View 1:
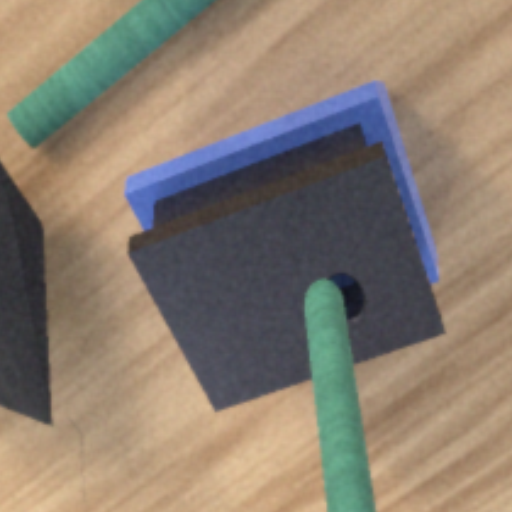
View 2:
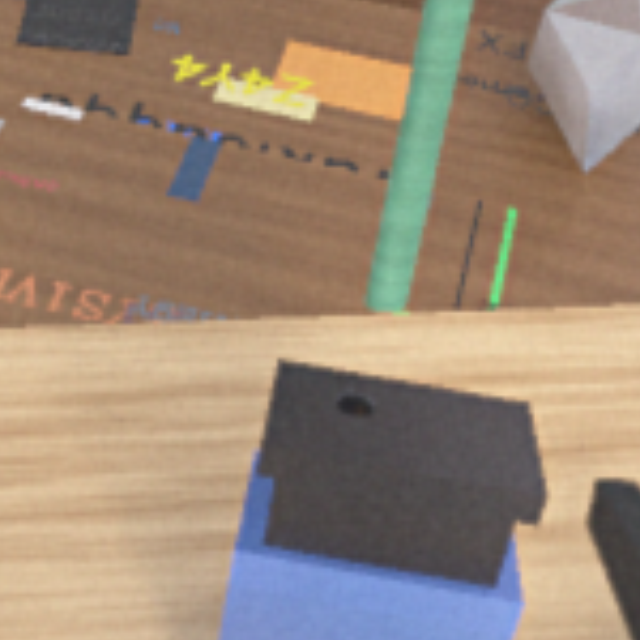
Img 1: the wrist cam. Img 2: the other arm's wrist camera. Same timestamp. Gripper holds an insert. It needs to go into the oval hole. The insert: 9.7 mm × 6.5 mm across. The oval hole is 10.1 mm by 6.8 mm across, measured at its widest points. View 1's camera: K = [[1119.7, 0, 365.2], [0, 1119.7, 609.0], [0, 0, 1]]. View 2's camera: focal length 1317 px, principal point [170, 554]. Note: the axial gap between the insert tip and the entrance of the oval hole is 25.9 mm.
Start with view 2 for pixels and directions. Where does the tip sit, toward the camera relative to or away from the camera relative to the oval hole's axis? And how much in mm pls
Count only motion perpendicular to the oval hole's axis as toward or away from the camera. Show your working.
View 2: tip at [385, 302], oval hole at [355, 403]
View 1: tip at [323, 305], oval hole at [344, 298]
Let g be the gap along the axis, d the offset away from view 2's camera, and s the offset to the right in view 2
s ≈ 1.2 mm
In view 2 it looks 17.4 mm out along the axis: 0.91 g + 0.41 d = 17.4
In view 1 it looks 0.7 mm out along the axis: 0.52 g + 0.84 d + 0.13 s = 0.7
Solving: g = 26.1 mm, d = -15.5 mm
=> 15.5 mm toward
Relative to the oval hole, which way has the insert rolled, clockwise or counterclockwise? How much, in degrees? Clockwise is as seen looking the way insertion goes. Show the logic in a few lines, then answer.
Across its tip, its midline runs from [367, 297] to [403, 307]
Matched to the oval hole, that would run from [366, 299] to [404, 305]
So it's rolled about 19° clockwise
=> 19° clockwise
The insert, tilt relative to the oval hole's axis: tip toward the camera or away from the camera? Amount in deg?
0°
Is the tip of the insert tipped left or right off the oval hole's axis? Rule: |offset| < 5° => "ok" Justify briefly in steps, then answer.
Tip at [385, 302]
30 mm back along its center line: [424, 118]
If it were straight, that would be at [426, 118]
The difference has a component of 2.0 px left
At about 6.55 px/mm, that's 2.0 / 6.55 = 0.3 mm
Its back end leans asin(0.3 / 30) = 1° that way, so its tip points right
=> ok
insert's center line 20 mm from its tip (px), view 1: [333, 376]
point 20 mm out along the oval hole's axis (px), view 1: [353, 358]
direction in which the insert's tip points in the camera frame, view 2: [-0.11, 0.84, 0.53]
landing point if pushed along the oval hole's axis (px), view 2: [354, 440]
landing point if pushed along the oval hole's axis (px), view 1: [315, 228]
